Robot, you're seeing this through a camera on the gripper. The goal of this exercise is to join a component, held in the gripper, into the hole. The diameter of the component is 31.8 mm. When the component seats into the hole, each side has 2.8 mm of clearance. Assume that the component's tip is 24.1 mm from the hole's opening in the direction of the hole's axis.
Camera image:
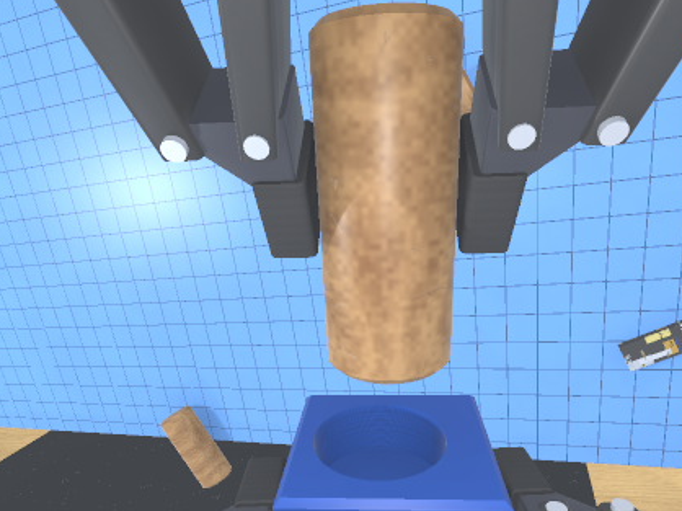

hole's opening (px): (379, 437)
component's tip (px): (388, 359)
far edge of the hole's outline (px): (379, 404)
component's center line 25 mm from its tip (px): (387, 266)
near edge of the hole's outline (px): (379, 481)
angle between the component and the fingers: 33°
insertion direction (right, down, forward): [0.04, 0.93, 0.37]
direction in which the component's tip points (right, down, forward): [0.04, 0.93, 0.37]
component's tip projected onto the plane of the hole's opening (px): (389, 437)
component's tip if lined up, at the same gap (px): (377, 360)
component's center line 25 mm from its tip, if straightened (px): (387, 266)
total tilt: 0°
